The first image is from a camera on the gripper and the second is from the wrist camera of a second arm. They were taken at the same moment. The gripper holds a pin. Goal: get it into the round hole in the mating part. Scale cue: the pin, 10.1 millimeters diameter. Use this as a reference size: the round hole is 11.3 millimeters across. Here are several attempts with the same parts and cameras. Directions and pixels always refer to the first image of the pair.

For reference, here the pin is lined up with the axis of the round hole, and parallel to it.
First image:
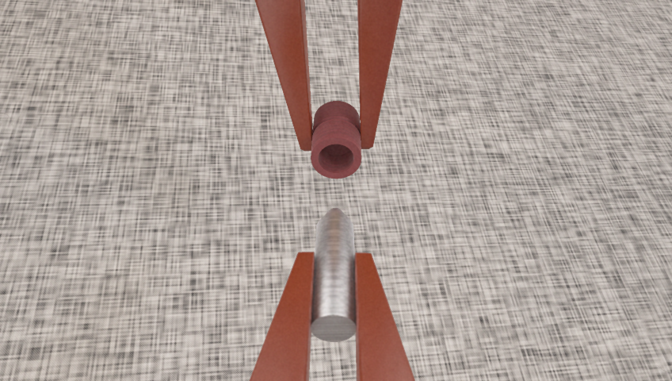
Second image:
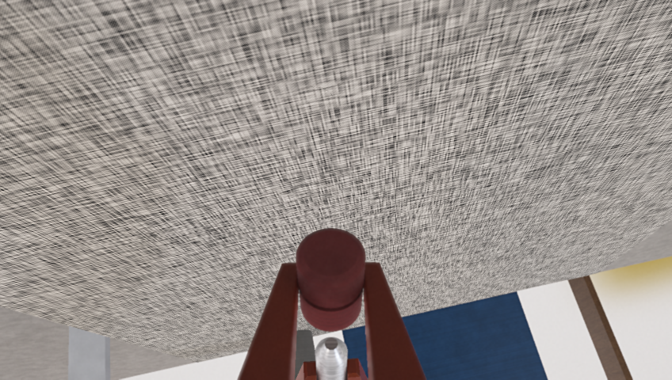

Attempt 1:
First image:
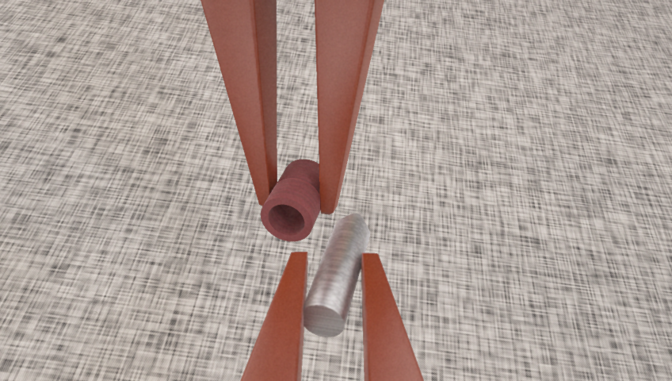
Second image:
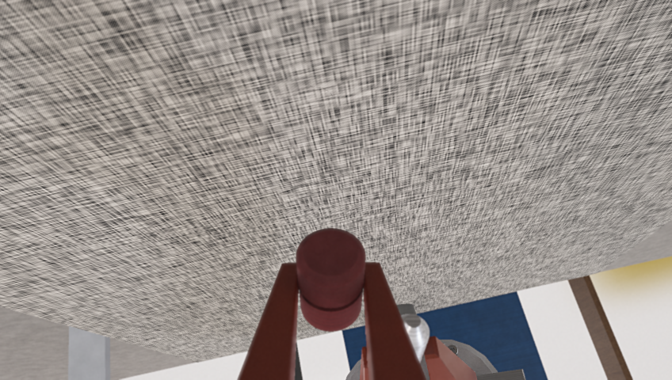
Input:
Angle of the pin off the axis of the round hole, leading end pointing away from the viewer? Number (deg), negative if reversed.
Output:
-0.1
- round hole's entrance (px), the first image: (286, 220)
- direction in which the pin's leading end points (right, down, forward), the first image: [0.23, -0.55, 0.80]

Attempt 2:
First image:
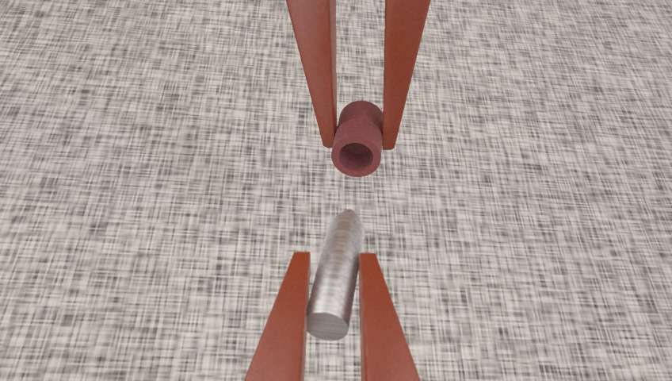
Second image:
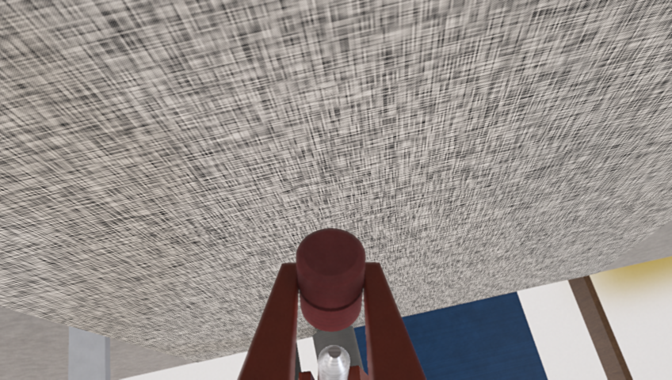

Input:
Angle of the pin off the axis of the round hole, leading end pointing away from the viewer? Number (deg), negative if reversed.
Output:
1.0
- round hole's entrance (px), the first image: (355, 157)
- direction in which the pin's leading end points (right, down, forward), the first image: [0.16, -0.62, 0.77]

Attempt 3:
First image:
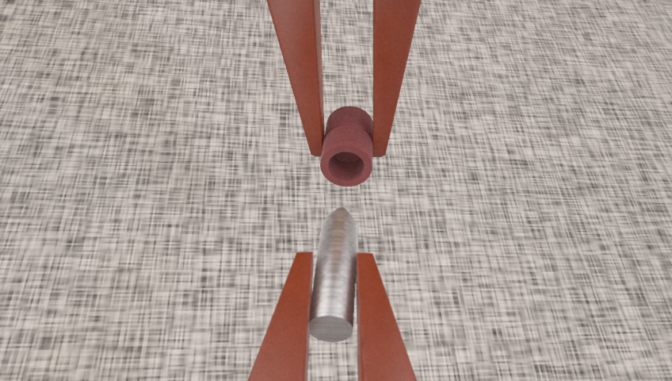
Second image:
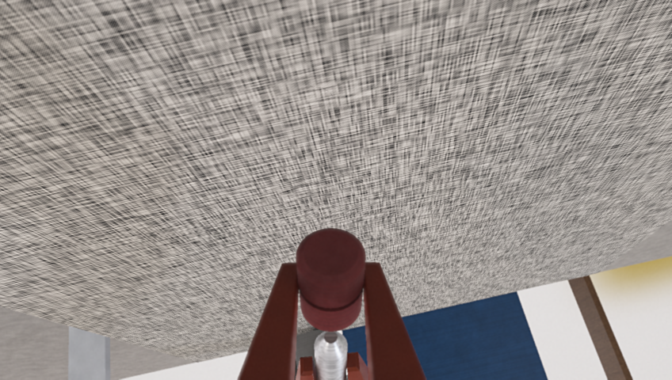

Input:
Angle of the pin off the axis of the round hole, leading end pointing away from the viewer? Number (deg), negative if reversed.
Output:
0.2
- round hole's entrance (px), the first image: (346, 166)
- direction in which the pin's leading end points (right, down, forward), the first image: [0.07, -0.65, 0.76]

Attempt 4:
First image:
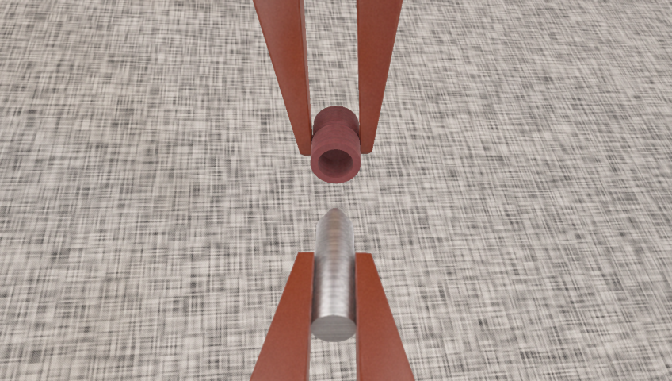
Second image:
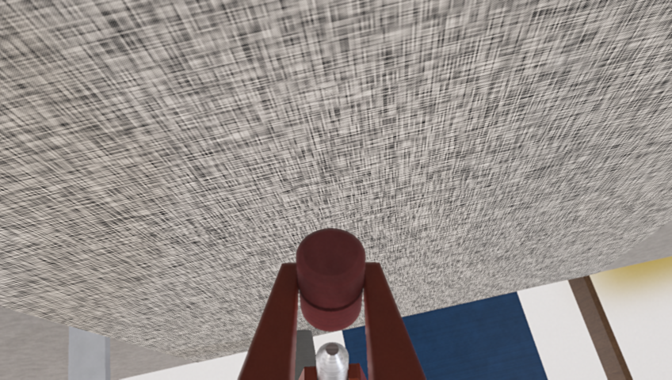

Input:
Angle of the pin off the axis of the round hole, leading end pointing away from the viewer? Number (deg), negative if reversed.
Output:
0.0
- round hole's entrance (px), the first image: (335, 163)
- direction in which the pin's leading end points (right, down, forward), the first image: [0.01, -0.64, 0.77]

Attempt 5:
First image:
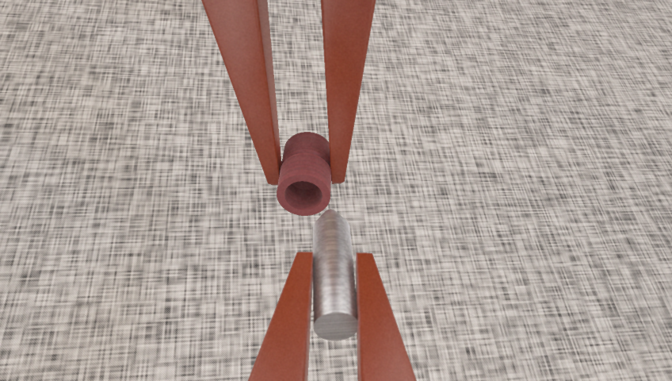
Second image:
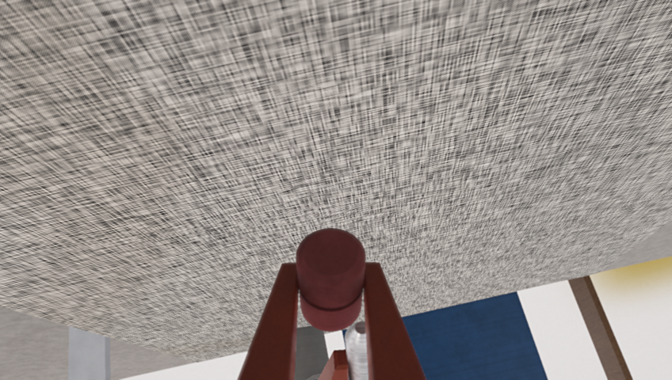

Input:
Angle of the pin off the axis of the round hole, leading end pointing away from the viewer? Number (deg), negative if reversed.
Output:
2.2
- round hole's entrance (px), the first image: (303, 195)
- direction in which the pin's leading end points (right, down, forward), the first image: [-0.04, -0.61, 0.79]
